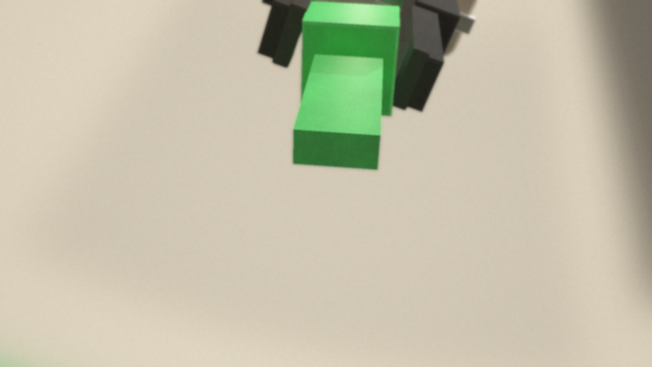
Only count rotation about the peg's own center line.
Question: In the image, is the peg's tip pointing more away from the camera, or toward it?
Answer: toward
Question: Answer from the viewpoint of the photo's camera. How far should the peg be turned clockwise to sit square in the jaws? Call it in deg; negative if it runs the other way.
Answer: 16.6
